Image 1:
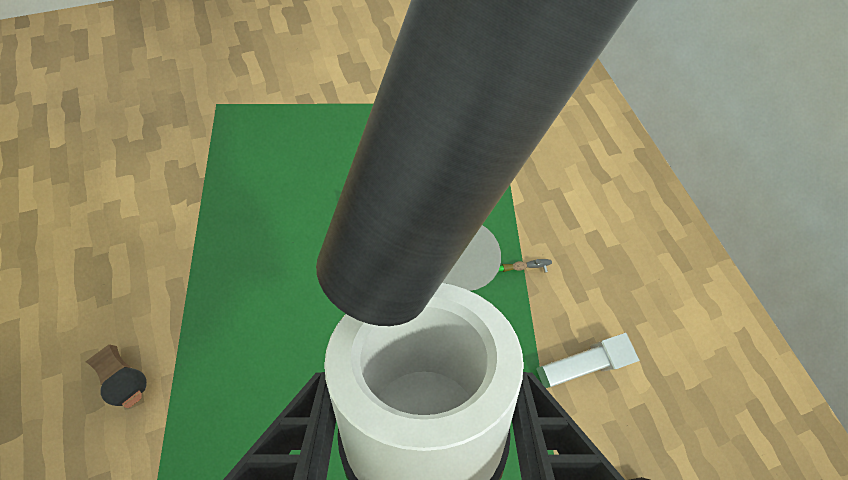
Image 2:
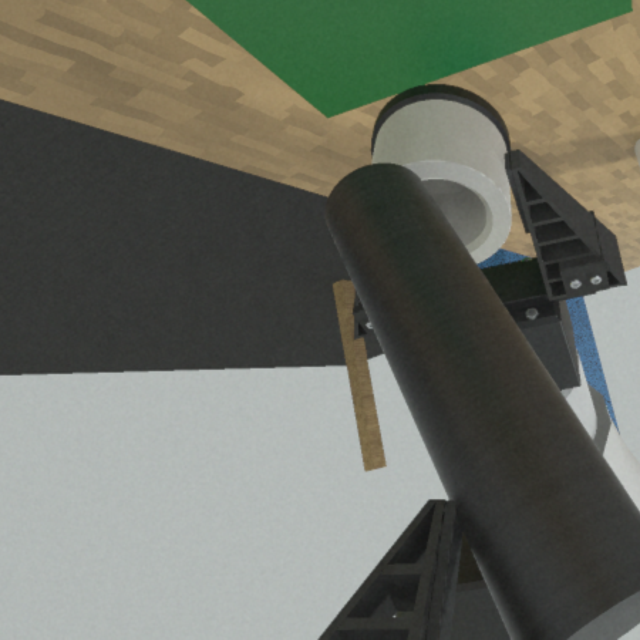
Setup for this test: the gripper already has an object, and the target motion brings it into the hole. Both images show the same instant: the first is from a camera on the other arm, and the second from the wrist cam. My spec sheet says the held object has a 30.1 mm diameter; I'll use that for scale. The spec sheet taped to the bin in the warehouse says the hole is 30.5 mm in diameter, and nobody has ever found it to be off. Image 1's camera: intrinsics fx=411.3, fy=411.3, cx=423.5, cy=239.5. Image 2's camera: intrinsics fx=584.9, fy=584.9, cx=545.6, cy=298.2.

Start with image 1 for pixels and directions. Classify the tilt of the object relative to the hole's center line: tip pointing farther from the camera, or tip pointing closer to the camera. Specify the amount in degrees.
6 degrees farther
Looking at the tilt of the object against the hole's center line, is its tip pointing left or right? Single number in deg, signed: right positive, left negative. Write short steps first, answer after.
Tip at (375,275)
50 mm back along its center line: (464,102)
If it were straight, that would be at (354,73)
The difference has a component of 107.9 px right
At about 5.55 px/mm, that's 107.9 / 5.55 = 19.4 mm
Its tail end leans asin(19.4 / 50) = 23° that way, so its tip points left
Final answer: -23
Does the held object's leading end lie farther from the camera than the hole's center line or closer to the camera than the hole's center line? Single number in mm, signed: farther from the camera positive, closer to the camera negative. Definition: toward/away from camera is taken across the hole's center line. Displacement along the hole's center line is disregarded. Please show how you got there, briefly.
Image 1: tip at (375,275), hole at (424,349)
Image 2: tip at (378,208), hole at (439,221)
Let g be the gap along the axis, d the offset away from image 1's camera, and s the offset to the right in image 1
s ≈ -10.9 mm
In image 1 it looks 18.3 mm out along the axis: 0.59 g + 0.8 d + 0.07 s = 18.3
In image 2 it looks -2.5 mm out along the axis: 0.67 g - 0.67 d - 0.34 s = -2.5
Solving: g = 8.4 mm, d = 17.6 mm
Final answer: 17.6
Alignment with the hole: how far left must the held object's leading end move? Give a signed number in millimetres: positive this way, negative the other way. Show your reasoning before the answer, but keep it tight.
Tip at (375,275), hole at (424,349)
Gap along the axis ≈ 8.4 mm
Pushed straight in, it lands at (377,298)
Its miss has a component of 43.1 px left
Scale that way ≈ 3.96 px/mm
Offset = 43.1 / 3.96 = 10.9 mm
Final answer: -10.9
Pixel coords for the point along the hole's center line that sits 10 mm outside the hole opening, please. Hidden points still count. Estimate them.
(424,321)
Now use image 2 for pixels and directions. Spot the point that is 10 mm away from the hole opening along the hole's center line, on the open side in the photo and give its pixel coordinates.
(438,242)
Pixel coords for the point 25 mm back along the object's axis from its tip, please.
(407,261)
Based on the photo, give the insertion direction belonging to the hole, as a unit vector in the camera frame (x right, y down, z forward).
[-0.09, -0.76, 0.65]
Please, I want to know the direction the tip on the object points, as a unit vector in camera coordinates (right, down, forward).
[-0.48, -0.65, 0.59]
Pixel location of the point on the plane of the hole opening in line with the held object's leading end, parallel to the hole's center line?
(381,190)
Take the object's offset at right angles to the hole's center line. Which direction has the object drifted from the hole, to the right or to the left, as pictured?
It has drifted to the left.
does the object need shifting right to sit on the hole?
yes
